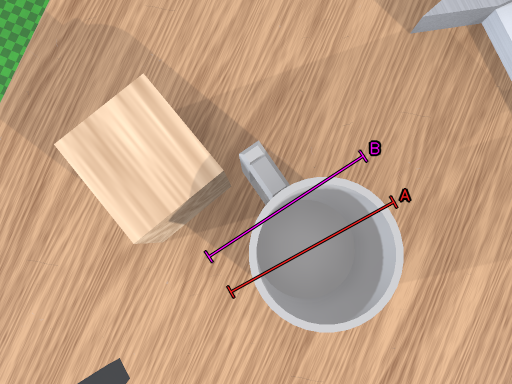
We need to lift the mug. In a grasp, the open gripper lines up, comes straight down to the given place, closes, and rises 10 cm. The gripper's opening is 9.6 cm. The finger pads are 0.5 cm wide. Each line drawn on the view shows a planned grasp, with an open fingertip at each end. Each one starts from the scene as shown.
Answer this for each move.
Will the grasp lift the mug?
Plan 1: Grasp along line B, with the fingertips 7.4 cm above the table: Yes.
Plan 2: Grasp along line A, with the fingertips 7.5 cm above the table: Yes.
